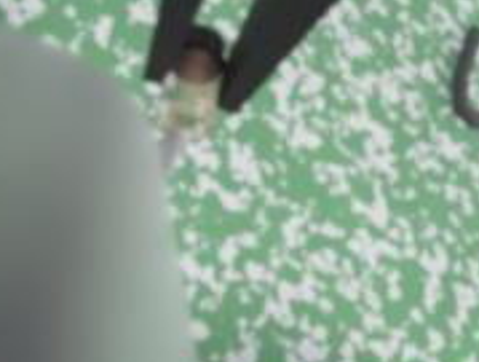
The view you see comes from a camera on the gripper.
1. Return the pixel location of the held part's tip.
(182, 120)

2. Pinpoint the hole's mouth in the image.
(182, 125)

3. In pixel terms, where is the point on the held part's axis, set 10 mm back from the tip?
(164, 160)

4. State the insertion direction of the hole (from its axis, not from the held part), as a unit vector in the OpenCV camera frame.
[0.00, -0.80, 0.60]

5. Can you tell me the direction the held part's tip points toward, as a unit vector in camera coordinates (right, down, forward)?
[0.17, -0.79, 0.59]

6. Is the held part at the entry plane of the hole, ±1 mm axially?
Yes

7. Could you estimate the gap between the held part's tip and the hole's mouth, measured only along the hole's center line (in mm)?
0.2

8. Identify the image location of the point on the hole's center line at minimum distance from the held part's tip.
(182, 126)

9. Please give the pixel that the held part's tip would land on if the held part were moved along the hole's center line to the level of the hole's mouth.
(182, 119)

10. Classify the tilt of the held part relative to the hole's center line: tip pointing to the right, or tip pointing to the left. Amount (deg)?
9° right

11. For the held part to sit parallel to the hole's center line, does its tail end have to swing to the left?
No

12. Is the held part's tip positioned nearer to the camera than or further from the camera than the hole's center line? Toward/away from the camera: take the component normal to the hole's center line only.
Nearer

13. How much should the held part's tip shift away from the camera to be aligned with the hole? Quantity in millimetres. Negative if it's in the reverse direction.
+1.3
